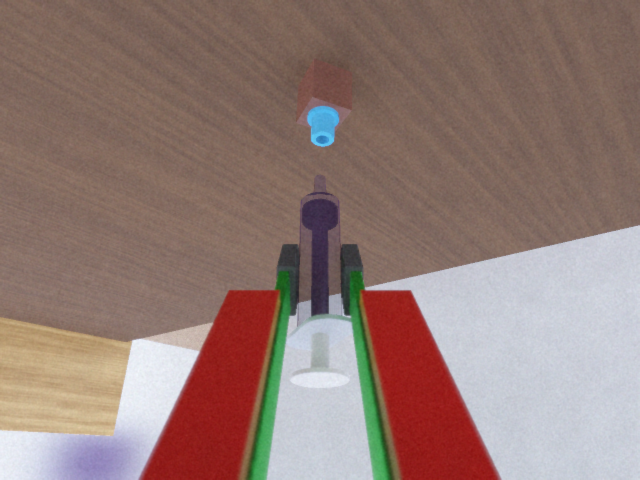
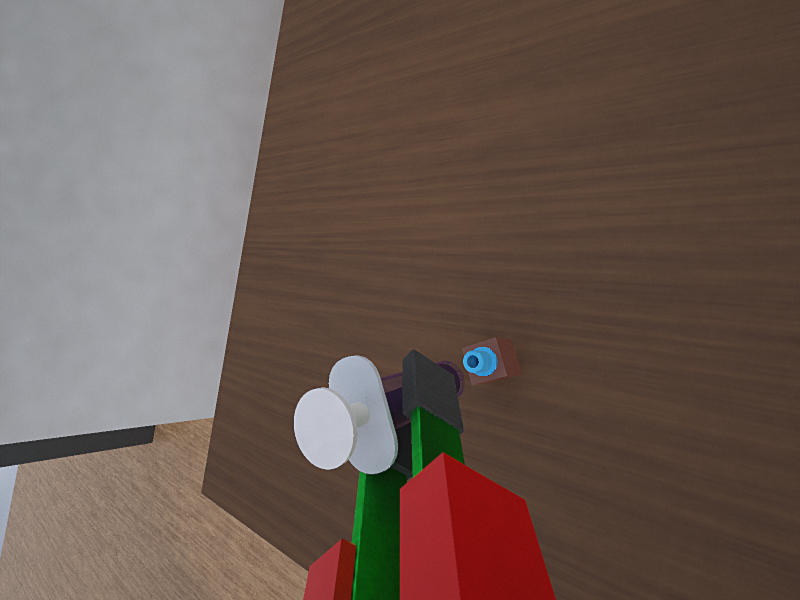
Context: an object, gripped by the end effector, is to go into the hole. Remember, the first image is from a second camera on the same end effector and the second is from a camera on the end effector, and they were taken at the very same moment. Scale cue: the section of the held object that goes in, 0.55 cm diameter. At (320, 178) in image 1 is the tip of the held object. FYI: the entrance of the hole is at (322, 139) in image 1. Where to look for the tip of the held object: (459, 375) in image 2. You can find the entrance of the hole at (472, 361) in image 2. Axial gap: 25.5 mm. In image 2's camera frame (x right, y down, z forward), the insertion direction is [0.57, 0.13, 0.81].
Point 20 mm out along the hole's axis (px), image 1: (321, 176)
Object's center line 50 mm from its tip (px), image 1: (320, 285)
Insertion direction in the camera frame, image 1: [0.03, -0.91, 0.42]
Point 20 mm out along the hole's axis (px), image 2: (453, 361)
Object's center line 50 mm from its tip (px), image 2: (396, 399)
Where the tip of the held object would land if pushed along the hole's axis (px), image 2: (483, 373)
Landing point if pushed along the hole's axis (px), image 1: (321, 129)
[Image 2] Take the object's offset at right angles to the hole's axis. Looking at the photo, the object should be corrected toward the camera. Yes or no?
No
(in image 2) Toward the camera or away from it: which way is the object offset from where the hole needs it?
Toward
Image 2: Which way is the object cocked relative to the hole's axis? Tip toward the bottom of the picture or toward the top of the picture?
Up
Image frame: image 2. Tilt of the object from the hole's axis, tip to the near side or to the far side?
Far side
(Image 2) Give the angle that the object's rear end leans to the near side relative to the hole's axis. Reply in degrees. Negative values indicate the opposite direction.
3
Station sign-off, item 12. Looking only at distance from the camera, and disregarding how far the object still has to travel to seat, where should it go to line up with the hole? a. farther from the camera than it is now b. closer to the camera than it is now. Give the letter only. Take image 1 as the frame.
a
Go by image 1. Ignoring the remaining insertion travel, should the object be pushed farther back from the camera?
Yes.
